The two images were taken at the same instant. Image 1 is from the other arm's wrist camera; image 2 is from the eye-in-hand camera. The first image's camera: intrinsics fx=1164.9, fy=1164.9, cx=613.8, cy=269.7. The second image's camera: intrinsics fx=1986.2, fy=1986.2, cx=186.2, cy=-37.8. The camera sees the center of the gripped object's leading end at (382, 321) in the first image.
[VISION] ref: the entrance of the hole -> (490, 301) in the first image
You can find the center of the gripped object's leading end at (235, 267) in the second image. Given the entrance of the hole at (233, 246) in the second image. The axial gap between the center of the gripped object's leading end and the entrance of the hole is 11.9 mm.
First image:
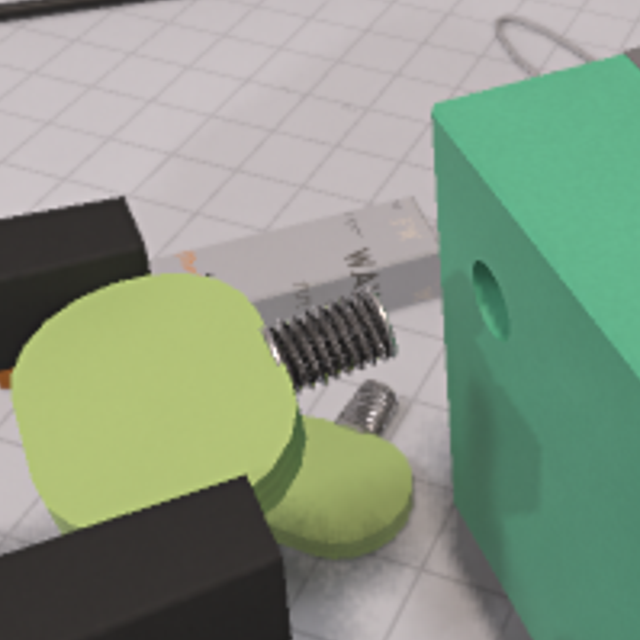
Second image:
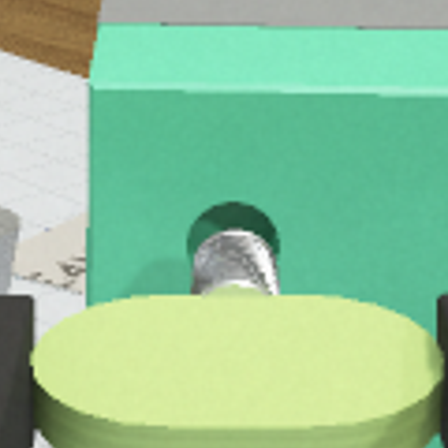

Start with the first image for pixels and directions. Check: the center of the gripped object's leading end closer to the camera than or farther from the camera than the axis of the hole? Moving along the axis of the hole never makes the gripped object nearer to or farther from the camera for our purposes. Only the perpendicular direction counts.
closer

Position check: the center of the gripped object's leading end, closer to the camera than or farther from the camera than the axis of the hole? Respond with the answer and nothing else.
closer
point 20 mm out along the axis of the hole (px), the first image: (308, 364)
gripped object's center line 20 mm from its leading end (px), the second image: (236, 369)

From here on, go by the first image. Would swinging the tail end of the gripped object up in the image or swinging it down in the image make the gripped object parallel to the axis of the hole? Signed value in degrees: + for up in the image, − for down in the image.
+2.1

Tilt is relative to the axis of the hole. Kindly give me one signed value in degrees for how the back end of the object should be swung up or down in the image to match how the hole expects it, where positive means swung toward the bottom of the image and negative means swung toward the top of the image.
-2.1°
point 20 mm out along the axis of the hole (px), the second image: (236, 325)

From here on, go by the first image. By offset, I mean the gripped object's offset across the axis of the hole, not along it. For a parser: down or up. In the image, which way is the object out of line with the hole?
up

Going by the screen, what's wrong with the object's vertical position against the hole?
It's high
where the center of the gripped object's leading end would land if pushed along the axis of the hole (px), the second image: (232, 224)
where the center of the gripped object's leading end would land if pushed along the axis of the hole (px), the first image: (490, 285)
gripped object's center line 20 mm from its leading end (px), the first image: (184, 397)

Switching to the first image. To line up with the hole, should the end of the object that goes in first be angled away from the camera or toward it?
away

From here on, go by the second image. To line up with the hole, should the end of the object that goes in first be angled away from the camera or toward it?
away
